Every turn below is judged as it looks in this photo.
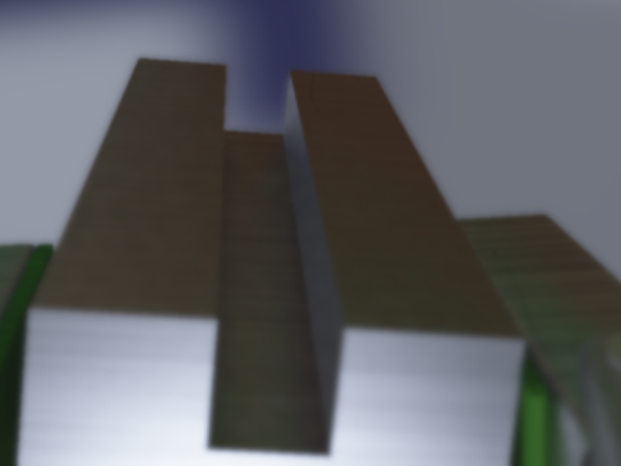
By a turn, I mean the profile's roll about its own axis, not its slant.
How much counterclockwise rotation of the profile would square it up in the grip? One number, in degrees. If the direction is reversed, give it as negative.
+7
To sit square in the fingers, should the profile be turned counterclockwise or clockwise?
counterclockwise
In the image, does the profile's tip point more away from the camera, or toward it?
away
